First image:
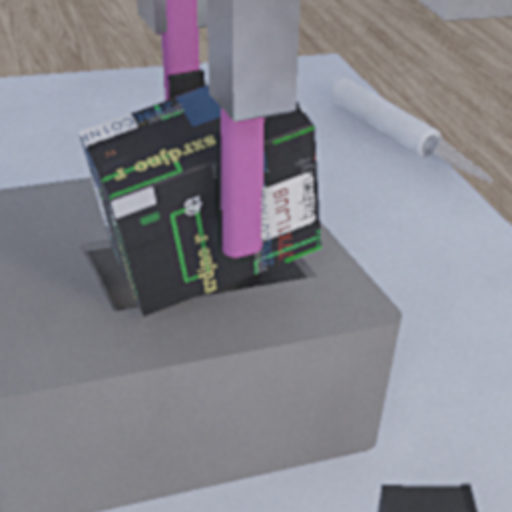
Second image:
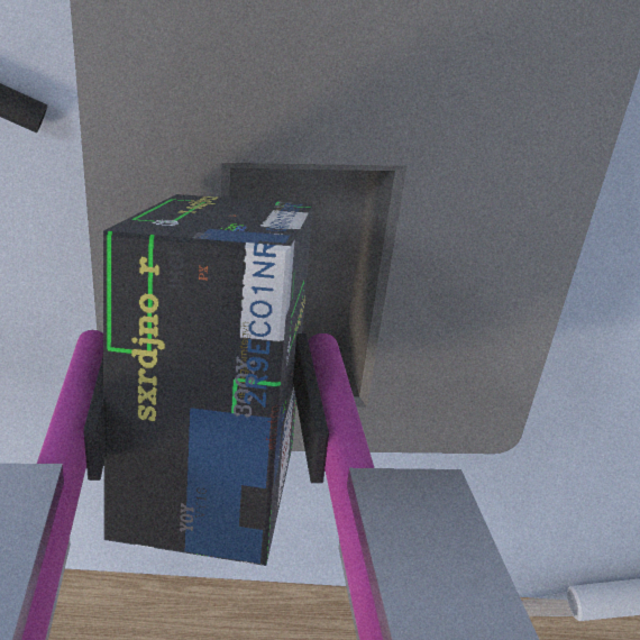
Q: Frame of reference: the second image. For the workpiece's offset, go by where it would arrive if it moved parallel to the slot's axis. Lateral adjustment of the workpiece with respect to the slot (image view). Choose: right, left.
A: Right
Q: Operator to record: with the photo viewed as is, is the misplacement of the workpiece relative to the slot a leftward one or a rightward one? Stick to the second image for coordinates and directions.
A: Leftward
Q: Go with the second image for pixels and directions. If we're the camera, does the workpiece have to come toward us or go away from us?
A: away from us
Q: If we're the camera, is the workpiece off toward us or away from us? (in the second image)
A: toward us
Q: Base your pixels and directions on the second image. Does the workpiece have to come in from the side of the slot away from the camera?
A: No
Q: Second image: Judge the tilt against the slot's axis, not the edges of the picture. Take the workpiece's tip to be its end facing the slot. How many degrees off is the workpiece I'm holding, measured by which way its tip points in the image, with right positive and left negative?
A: 9.0°
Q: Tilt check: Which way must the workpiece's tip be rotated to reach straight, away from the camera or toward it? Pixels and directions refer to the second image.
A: The tip must be rotated 16.8° toward the camera.
